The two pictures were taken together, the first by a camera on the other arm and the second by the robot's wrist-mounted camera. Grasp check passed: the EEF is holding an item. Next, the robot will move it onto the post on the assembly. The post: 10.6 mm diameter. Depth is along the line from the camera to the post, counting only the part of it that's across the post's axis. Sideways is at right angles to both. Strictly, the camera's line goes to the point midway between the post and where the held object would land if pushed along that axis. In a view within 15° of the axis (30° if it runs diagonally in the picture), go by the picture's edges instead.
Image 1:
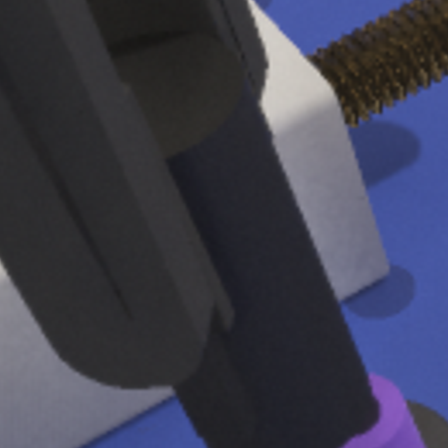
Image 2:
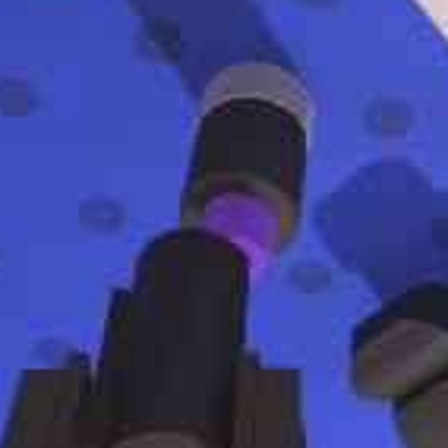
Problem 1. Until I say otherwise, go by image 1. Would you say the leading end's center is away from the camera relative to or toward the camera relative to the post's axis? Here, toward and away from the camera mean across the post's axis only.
Toward
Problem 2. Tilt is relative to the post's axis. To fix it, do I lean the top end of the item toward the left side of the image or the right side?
Right side
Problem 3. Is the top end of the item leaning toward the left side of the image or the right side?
Left side
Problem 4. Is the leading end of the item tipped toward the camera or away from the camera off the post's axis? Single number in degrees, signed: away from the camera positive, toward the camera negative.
-5
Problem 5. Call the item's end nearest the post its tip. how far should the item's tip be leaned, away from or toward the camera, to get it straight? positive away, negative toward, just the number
+5°
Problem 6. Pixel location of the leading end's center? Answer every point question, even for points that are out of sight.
(287, 410)
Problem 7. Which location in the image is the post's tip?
(339, 376)
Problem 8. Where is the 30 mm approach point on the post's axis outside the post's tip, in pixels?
(257, 144)
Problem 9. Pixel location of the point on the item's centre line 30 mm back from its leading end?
(174, 162)
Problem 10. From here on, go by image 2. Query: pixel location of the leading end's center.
(193, 271)
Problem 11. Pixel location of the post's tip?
(227, 288)
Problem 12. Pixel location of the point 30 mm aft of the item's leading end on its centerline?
(172, 434)
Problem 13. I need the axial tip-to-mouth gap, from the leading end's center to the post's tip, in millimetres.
0.8 mm
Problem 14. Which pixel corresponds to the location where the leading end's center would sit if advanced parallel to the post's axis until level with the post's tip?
(194, 267)
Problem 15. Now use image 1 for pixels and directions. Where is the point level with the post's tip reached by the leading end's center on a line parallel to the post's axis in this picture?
(289, 415)
